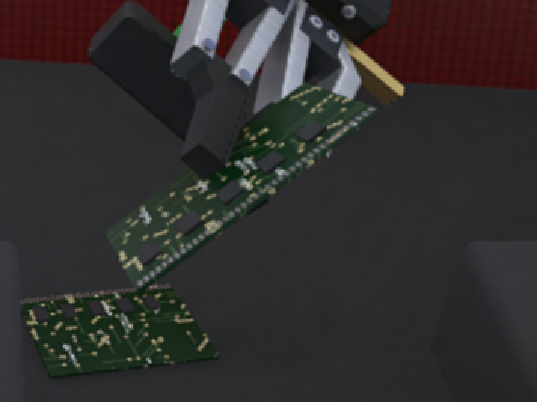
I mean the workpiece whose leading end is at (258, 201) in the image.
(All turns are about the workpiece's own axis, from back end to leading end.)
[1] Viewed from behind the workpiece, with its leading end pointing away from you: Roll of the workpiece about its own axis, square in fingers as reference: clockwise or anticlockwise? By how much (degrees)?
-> 13 deg anticlockwise
